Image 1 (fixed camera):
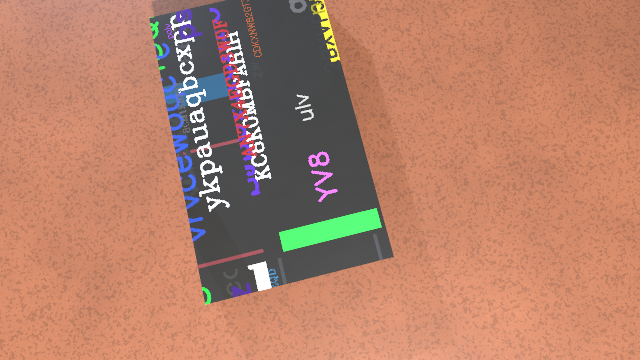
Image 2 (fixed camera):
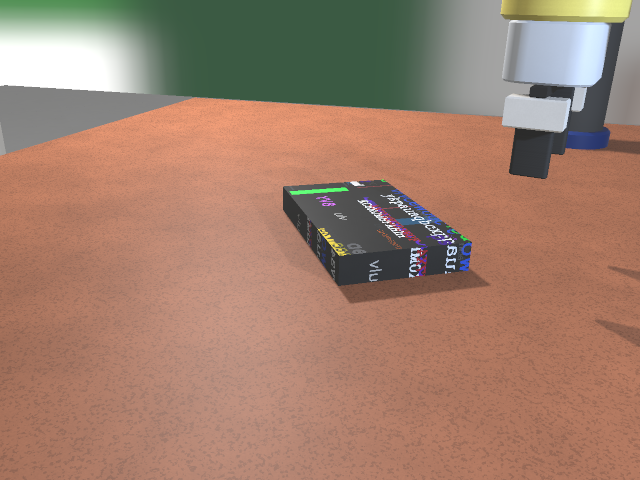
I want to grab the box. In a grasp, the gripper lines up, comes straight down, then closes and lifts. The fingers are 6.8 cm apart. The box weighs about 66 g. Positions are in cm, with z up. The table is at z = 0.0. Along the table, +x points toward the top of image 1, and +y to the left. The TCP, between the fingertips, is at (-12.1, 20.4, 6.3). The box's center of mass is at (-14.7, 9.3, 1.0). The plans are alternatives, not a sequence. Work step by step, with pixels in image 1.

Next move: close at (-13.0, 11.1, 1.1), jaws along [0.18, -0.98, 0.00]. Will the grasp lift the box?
Open fingertips: (167, 117) and (297, 94)
Their height above the table: 1.1 cm
Way in: a finger hits the box at (304, 106).
Answer: No

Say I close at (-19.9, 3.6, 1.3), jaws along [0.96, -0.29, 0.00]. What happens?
Open fingertips: (362, 309) and (399, 173)
Their height above the table: 1.3 cm
Way in: clear.
The fingers overlap it by 0.7 cm from their tips.
They meet a corner or a slope.
That's too steep for friction to hold.
Answer: It slips out as the fingers close.
